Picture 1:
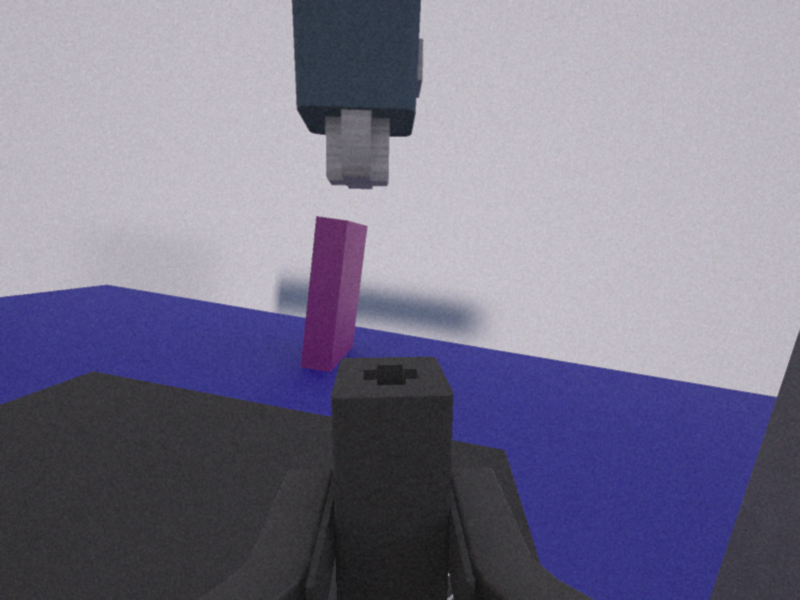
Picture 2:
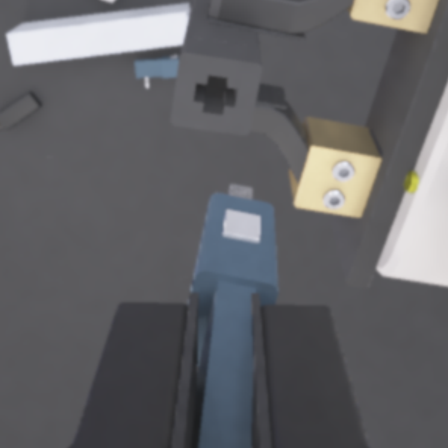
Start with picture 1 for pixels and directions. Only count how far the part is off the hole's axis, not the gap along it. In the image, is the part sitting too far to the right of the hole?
No
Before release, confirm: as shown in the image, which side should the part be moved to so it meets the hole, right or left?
Right
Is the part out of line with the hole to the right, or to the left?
left
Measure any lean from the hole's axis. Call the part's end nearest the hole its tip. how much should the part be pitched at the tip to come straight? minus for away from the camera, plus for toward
-4°
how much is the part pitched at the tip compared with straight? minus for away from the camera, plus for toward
+4°
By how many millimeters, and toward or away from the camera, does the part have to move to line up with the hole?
4.7 mm away from the camera.
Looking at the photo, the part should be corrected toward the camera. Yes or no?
No
